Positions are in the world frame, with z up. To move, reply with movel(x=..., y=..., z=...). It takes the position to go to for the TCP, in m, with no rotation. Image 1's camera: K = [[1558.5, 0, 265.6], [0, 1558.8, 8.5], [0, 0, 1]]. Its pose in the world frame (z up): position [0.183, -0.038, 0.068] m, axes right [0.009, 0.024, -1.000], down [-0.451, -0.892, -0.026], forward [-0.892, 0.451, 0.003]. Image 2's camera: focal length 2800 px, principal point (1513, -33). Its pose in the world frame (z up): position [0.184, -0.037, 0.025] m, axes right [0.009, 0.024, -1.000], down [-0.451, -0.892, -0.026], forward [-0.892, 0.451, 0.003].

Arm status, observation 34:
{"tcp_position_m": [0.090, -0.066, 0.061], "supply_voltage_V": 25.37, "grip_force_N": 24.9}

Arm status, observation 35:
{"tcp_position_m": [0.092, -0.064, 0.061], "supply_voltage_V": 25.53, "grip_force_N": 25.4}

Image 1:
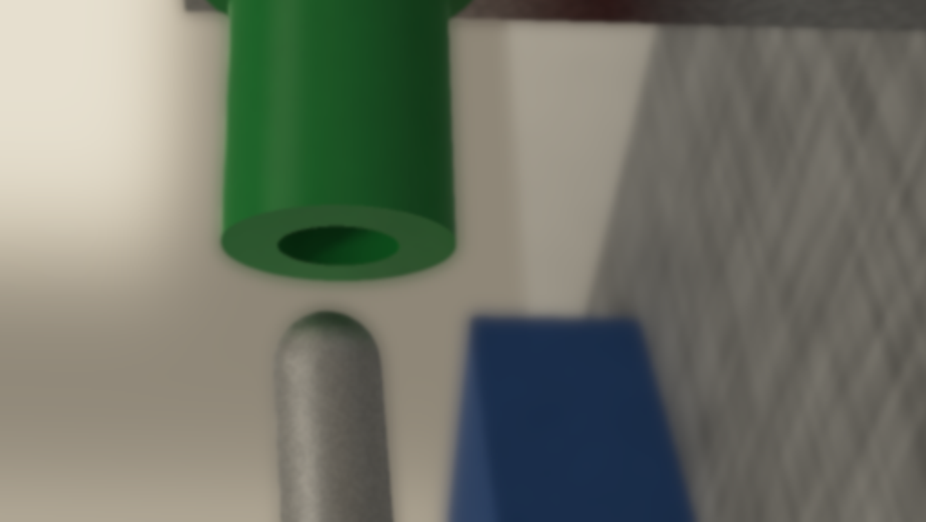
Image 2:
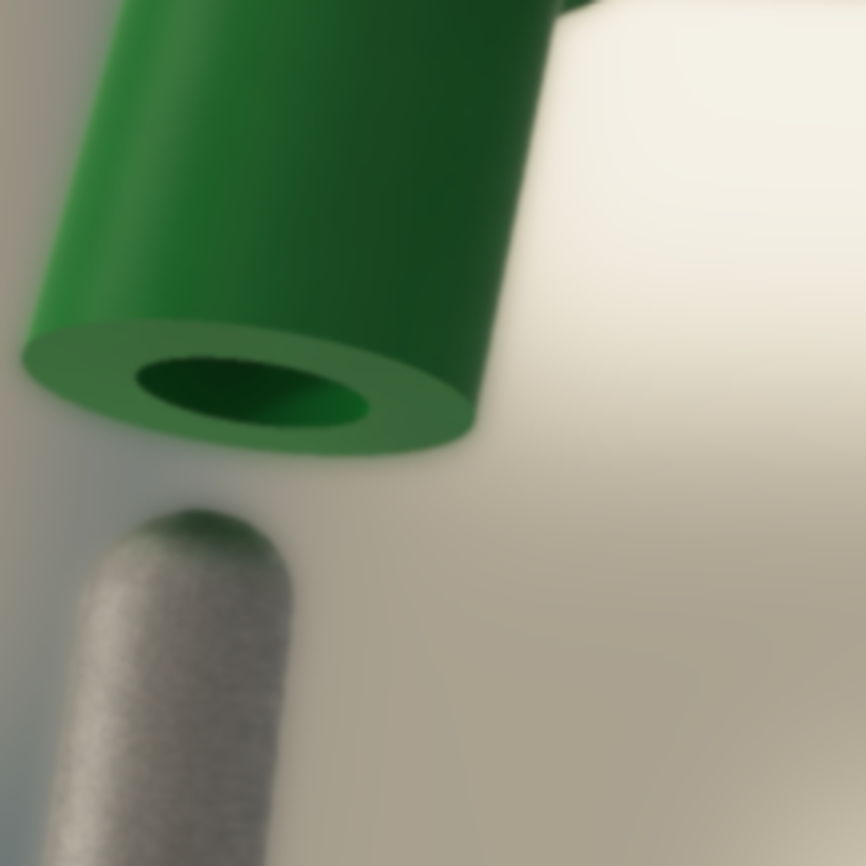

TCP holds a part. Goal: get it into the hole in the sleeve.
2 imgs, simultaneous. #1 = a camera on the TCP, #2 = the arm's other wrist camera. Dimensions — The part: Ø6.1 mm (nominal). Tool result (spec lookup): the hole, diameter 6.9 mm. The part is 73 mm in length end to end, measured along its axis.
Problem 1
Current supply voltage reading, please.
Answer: 25.53 V
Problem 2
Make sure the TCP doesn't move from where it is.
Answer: movel(x=0.092, y=-0.064, z=0.061)
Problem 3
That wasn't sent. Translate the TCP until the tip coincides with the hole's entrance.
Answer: movel(x=0.092, y=-0.060, z=0.060)
